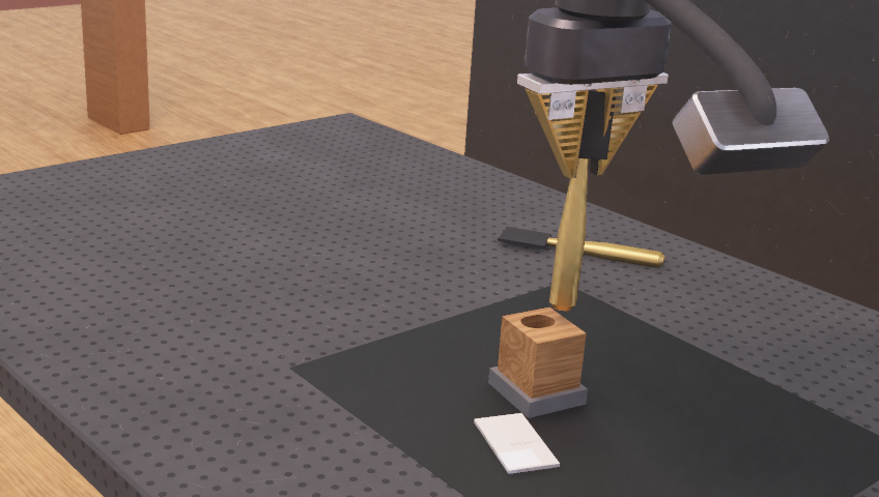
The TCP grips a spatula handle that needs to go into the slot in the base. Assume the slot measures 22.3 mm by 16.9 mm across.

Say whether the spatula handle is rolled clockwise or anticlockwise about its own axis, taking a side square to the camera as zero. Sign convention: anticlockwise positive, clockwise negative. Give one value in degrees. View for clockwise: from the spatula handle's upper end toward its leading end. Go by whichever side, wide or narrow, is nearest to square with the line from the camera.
10

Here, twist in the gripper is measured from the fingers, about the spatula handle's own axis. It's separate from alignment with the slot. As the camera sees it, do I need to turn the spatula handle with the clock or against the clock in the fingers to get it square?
against

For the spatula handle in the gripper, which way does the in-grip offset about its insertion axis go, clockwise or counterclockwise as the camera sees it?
clockwise

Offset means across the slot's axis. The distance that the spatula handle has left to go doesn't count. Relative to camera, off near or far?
Far

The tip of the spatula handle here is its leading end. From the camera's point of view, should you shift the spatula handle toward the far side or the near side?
The near side
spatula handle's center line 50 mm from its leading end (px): [572, 231]
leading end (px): [562, 308]
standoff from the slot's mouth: 7.8 mm

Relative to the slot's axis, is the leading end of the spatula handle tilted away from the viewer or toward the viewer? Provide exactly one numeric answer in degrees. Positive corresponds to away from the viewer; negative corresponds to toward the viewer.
-5

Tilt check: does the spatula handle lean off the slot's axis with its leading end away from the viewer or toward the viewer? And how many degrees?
toward, 5°
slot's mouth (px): [537, 321]
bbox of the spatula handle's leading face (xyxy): [553, 306, 570, 310]
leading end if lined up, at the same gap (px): [539, 310]

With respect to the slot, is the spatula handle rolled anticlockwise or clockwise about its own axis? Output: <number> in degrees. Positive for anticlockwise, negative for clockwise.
-28

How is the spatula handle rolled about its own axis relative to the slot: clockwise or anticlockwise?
clockwise

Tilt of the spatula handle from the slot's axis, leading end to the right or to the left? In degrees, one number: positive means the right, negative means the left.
-1
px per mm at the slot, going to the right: 1.6
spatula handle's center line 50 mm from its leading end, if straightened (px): [570, 234]
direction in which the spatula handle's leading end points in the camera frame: [-0.09, 0.95, 0.29]
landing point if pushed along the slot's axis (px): [560, 320]
